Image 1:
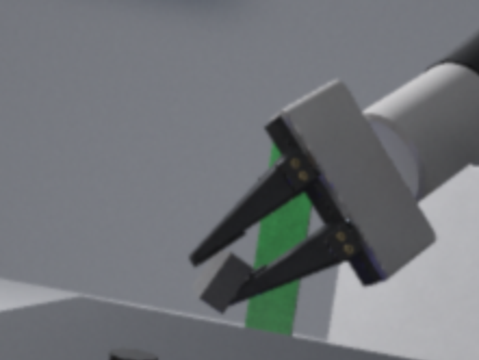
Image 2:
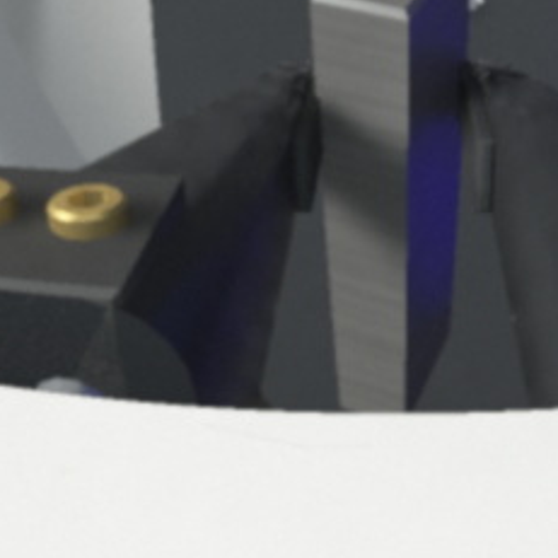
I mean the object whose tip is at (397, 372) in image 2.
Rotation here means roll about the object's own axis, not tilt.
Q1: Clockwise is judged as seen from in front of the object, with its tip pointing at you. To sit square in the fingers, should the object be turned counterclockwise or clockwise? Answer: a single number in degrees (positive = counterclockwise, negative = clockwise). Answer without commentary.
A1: -22

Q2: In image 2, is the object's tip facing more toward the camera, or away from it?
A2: away

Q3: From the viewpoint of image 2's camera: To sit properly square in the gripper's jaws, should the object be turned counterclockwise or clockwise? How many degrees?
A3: counterclockwise, 22°
